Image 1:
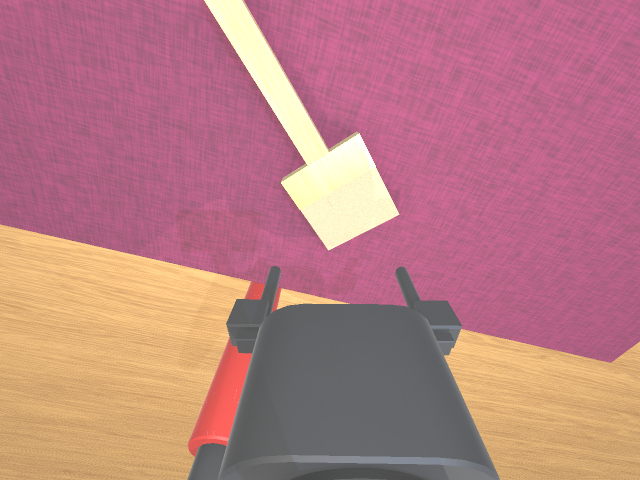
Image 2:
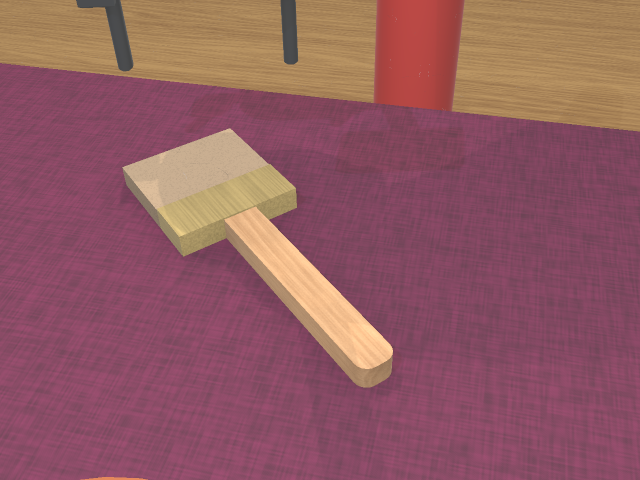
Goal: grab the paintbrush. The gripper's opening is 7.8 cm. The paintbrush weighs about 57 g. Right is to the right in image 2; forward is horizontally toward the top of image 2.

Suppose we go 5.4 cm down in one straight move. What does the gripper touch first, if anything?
Nothing
